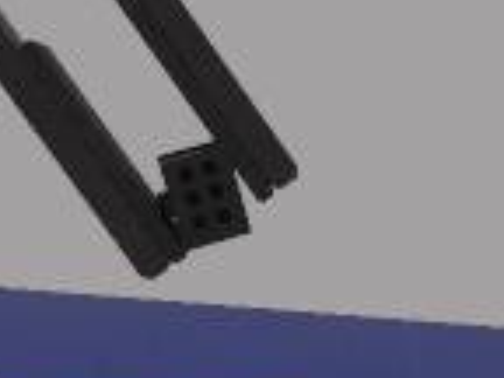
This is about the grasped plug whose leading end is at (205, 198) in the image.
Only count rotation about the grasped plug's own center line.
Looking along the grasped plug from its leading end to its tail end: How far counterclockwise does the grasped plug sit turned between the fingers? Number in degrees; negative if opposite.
-20
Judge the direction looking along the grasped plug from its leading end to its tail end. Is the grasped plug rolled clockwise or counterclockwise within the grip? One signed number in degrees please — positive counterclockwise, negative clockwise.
-20
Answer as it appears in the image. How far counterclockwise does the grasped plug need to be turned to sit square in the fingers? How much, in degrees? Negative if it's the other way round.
20
